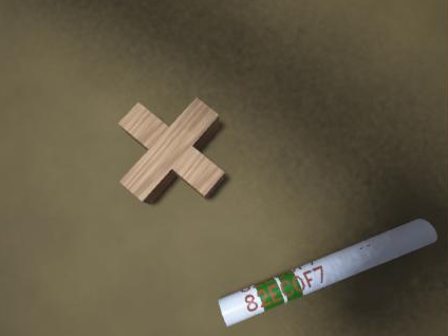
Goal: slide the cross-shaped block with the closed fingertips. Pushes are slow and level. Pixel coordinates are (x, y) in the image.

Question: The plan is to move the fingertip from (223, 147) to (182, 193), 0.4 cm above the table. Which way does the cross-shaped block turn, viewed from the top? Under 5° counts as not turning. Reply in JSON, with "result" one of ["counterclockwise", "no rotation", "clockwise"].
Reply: {"result": "clockwise"}
